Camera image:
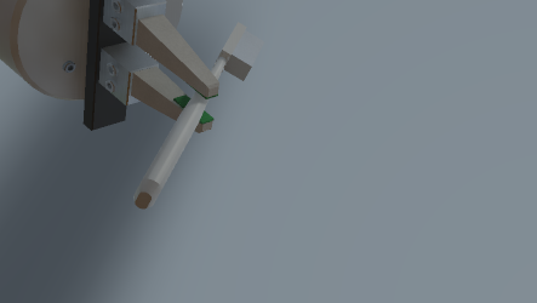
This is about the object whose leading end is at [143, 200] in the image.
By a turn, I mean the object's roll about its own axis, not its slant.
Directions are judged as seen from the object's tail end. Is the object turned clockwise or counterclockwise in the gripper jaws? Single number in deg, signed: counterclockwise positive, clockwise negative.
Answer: 14
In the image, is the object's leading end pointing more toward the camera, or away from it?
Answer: Toward
